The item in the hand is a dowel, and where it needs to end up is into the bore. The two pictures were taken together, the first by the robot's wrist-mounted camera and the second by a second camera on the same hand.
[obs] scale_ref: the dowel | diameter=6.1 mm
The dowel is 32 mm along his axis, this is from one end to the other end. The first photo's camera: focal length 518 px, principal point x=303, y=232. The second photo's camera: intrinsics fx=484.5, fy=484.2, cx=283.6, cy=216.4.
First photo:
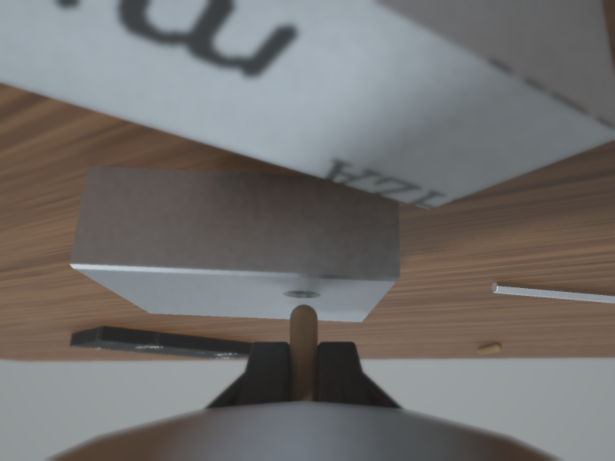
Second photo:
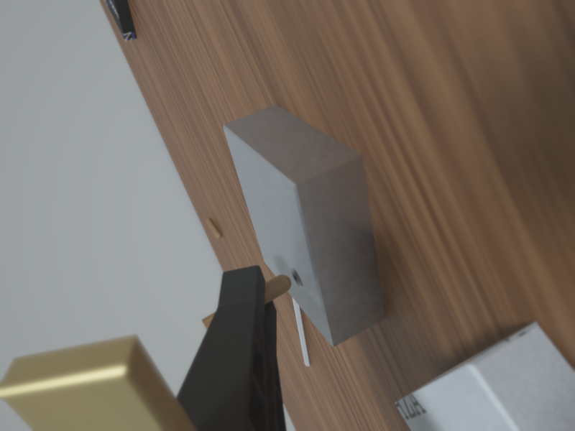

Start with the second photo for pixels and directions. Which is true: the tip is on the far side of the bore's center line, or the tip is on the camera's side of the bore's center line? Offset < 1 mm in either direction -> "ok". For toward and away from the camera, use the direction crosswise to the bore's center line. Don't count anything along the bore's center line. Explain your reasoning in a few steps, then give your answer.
The second photo: tip at x=289, y=279, bore at x=296, y=278
The first photo: tip at x=303, y=305, bore at x=301, y=294
Let g be the gap along the axis, d the offset away from the second photo's camera, and s the offset downward in the second photo
s ≈ -0.8 mm
In the second photo it looks 2.3 mm out along the axis: 0.97 g + 0.23 d = 2.3
In the first photo it looks 0.6 mm across the axis (right is positive): 0.66 d + 0.75 s = 0.6
Solving: g = 1.9 mm, d = 1.8 mm
Answer: Far side
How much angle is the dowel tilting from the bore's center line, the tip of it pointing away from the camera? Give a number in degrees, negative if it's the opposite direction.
1
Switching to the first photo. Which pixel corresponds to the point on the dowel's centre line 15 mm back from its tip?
x=303, y=374
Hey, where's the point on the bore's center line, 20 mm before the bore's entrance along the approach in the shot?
x=297, y=389
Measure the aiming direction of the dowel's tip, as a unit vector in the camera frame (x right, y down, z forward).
[0.00, -0.93, 0.36]
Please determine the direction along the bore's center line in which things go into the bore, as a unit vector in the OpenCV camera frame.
[0.04, -0.95, 0.31]
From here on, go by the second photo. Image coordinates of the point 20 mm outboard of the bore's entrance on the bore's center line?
x=242, y=305
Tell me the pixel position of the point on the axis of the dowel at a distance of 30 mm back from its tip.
x=210, y=325
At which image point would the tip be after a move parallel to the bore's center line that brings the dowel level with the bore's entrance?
x=294, y=276
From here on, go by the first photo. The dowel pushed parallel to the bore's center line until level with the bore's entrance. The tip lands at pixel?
x=304, y=296
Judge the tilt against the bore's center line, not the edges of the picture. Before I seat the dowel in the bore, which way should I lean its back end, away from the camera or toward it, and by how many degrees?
Away from the camera, by 3 degrees.
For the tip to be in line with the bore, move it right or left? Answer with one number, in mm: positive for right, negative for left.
-0.5
